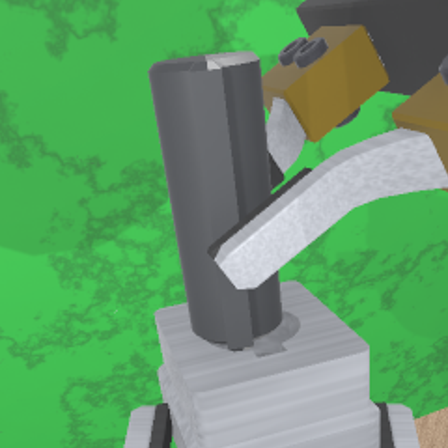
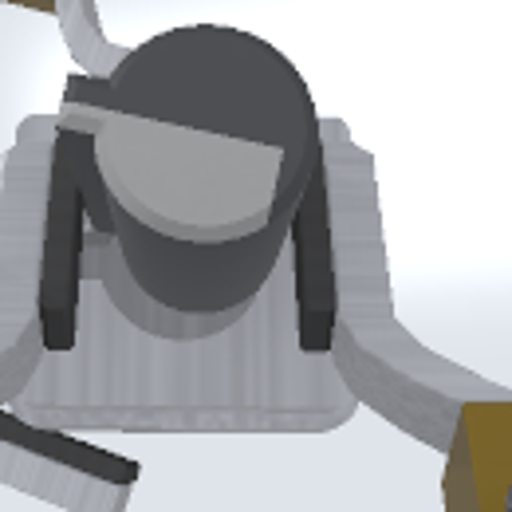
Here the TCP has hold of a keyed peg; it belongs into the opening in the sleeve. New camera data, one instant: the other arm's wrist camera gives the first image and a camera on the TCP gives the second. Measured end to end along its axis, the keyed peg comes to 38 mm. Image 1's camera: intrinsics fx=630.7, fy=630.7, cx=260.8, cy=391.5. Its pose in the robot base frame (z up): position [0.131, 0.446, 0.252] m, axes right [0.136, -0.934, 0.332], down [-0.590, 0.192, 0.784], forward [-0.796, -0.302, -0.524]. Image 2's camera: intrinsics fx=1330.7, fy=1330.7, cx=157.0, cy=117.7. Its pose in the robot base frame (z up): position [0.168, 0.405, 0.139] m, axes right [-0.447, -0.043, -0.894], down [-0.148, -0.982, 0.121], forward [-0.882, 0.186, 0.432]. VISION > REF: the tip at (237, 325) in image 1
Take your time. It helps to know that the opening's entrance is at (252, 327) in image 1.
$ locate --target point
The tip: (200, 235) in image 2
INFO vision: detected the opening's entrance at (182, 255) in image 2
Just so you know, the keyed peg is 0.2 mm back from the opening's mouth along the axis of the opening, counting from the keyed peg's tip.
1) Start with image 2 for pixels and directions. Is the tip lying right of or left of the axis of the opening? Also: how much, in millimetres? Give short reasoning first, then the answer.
Tip at (200, 235), opening at (182, 255)
Gap along the axis ≈ 0.2 mm
Pushed straight in, it lands at (200, 235)
Its miss has a component of 17.9 px right
Scale that way ≈ 10.88 px/mm
Offset = 17.9 / 10.88 = 1.6 mm
Answer: right, 1.6 mm
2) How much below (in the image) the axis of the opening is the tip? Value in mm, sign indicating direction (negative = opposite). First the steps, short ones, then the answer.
Tip at (200, 235), opening at (182, 255)
Gap along the axis ≈ 0.2 mm
Pushed straight in, it lands at (200, 235)
Its miss has a component of 20.4 px up in the image
Scale that way ≈ 10.76 px/mm
Offset = 20.4 / 10.76 = 1.9 mm
Answer: -1.9
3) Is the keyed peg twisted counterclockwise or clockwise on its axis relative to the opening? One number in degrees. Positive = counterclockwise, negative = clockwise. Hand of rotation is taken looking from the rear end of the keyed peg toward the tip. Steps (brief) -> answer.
Across its tip, its midline runs from (119, 216) to (281, 253)
Matched to the opening, that would run from (117, 234) to (283, 235)
So it's rolled about 13° clockwise
Answer: -13
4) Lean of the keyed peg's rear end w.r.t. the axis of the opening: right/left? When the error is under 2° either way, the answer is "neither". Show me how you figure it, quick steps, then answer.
Tip at (200, 235)
30 mm back along its center line: (204, 157)
If it were straight, that would be at (204, 157)
The difference has a component of 0.0 px left
At about 14.24 px/mm, that's 0.0 / 14.24 = 0.0 mm
Its rear end leans asin(0.0 / 30) = 0° that way
Answer: neither
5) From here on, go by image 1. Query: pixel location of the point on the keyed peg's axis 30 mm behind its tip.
(211, 125)
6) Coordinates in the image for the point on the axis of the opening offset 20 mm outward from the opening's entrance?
(237, 201)
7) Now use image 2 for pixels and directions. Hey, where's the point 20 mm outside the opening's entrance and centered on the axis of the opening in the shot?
(181, 212)
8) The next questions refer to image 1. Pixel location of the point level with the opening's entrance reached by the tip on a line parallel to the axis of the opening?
(237, 326)
